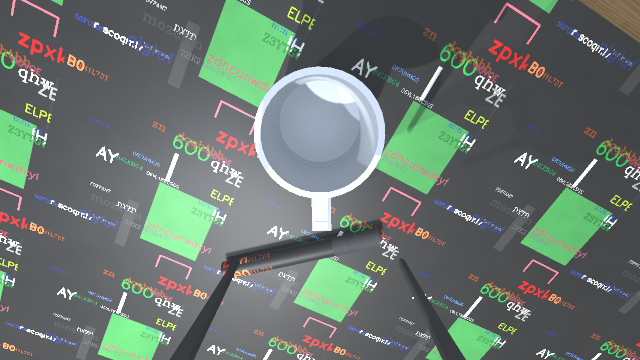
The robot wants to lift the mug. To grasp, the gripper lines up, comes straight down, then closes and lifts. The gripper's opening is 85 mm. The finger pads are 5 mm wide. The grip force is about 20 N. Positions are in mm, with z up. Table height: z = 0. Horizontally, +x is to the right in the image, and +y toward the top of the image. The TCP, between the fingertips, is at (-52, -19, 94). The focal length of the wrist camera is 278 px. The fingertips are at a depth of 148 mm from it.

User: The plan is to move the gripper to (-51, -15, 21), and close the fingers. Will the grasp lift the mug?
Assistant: Yes

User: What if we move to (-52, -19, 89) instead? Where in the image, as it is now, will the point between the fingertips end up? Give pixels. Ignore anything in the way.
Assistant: (319, 255)

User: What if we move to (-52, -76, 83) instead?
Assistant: (319, 328)

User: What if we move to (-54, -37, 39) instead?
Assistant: (317, 238)

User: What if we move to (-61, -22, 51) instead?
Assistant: (306, 227)

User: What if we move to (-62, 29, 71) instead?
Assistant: (301, 162)

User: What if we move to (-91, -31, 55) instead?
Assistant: (262, 242)

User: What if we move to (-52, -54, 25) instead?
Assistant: (319, 248)
